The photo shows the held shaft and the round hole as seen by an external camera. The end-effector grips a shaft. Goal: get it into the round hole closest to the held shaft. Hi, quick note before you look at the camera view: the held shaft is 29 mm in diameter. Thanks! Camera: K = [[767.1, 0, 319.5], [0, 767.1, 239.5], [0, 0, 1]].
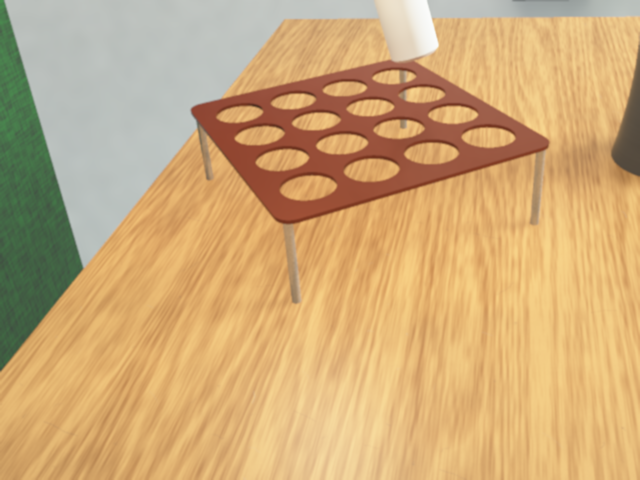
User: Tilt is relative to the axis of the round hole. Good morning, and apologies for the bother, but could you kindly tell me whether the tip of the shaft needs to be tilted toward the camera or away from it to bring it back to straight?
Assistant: Away
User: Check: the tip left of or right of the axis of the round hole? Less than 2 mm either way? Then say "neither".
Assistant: left
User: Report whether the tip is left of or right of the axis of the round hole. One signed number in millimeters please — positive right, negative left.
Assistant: -4
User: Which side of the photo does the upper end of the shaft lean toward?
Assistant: The left.
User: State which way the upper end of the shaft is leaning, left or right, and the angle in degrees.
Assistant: Left, 15.2 degrees
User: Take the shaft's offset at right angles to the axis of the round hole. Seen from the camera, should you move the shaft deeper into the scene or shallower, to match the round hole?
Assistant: Deeper
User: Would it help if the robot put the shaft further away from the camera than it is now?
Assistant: Yes
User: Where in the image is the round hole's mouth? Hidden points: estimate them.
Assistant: (421, 93)
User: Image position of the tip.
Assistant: (415, 55)
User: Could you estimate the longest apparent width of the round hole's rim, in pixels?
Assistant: 47 px
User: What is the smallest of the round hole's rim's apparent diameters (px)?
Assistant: 18 px
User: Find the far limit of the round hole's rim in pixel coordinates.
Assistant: (421, 84)
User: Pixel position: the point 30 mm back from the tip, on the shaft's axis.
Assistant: (401, 6)
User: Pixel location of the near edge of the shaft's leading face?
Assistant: (414, 60)
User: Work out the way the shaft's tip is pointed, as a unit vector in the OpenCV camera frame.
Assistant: [0.32, 0.86, 0.40]
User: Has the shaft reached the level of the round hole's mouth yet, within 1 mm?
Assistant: no
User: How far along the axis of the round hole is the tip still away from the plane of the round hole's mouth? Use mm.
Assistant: 27 mm
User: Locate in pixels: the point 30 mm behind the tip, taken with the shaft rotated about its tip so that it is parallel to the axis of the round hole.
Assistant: (415, 5)
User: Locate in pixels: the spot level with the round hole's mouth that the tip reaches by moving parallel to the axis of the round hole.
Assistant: (415, 96)
